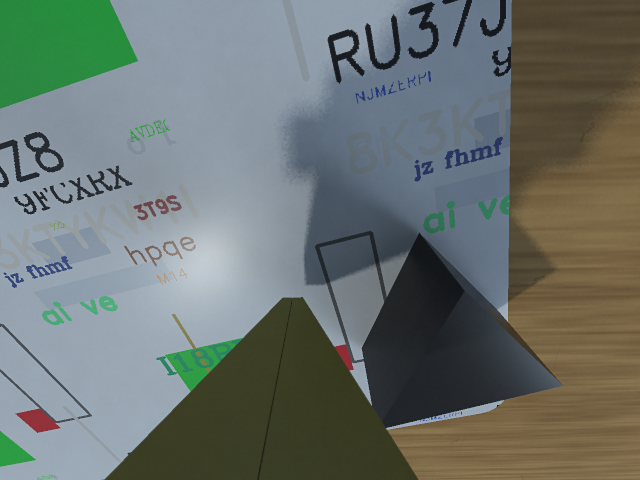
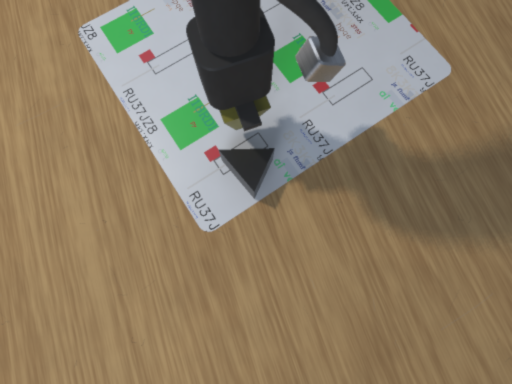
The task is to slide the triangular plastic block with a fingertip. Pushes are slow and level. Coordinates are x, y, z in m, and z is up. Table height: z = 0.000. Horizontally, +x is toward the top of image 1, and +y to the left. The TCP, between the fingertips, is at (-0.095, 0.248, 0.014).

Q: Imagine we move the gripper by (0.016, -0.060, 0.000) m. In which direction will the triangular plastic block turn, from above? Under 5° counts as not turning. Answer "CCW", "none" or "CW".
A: CW

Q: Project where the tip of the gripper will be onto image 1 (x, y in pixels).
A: (475, 271)

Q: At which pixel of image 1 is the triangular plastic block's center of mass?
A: (441, 332)

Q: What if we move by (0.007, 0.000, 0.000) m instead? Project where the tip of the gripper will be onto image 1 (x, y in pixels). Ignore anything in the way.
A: (293, 293)

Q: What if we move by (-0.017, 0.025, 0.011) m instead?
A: (219, 372)

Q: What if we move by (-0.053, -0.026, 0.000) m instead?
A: (359, 407)
